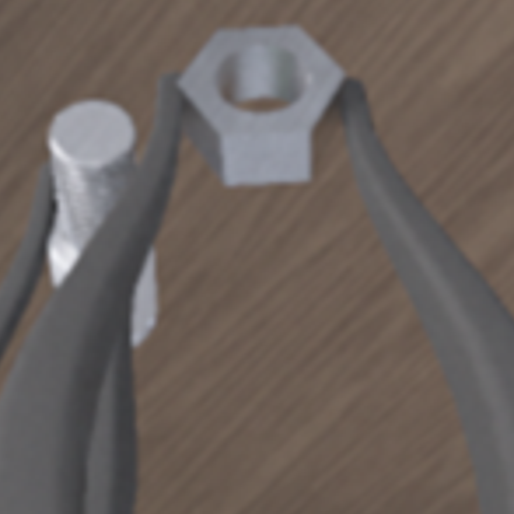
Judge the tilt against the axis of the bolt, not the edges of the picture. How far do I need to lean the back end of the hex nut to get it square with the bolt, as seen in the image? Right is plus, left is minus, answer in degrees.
6°

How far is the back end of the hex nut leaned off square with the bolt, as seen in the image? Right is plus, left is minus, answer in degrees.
-6°

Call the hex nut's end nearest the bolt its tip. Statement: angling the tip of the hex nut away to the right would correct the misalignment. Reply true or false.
false

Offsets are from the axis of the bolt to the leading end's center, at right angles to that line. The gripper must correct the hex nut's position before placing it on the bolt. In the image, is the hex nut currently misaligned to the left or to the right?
To the right
